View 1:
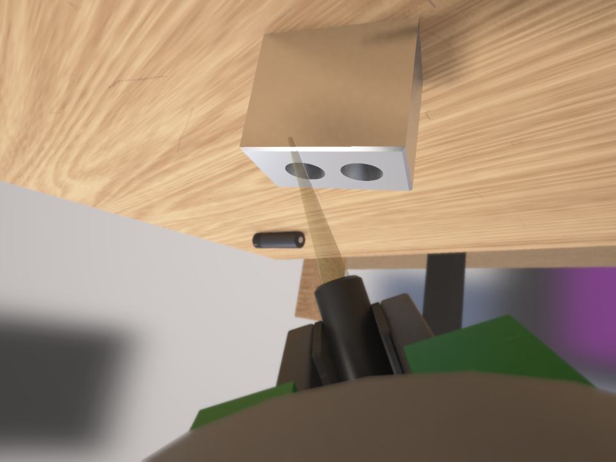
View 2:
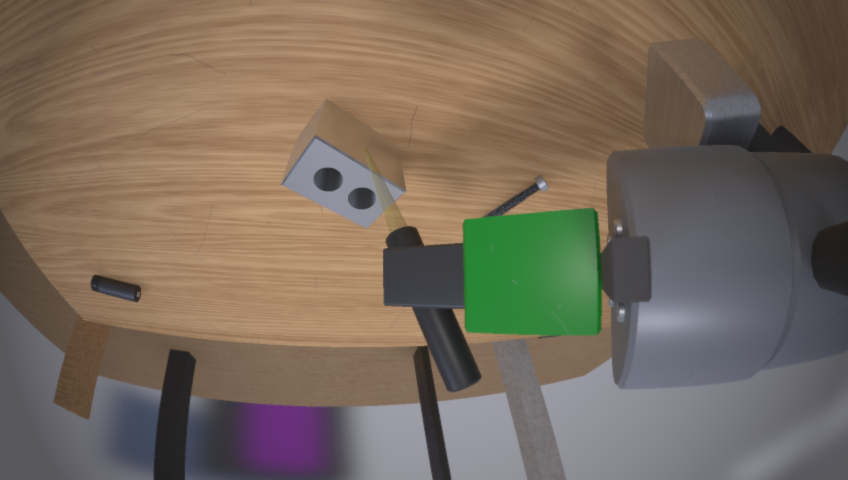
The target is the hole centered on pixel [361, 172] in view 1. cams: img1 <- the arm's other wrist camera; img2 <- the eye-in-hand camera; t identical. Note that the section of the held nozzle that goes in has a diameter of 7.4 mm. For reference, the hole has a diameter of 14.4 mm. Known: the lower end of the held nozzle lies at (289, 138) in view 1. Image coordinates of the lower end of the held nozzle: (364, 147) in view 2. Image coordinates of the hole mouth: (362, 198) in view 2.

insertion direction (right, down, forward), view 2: [-0.15, -0.75, 0.64]
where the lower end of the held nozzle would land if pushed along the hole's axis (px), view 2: (364, 147)
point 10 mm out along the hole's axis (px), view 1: (357, 200)
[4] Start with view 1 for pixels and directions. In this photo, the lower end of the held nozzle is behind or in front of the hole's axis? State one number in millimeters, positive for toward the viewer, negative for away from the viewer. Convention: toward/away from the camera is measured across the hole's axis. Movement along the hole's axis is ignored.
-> 17.8
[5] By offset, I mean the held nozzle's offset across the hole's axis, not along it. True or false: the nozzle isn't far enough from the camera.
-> True
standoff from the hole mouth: 0.5 mm
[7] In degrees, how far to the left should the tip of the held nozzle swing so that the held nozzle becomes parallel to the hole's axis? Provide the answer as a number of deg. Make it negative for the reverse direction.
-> -26
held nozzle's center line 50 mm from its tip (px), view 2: (405, 246)
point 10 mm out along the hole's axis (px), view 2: (362, 211)
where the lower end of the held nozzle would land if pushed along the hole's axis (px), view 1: (290, 137)
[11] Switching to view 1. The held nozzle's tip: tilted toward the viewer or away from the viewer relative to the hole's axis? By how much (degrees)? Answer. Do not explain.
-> away, 4 degrees
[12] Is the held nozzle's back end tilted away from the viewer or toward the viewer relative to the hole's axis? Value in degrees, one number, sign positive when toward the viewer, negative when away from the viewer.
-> 4
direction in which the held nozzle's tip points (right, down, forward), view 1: [-0.29, -0.91, 0.29]
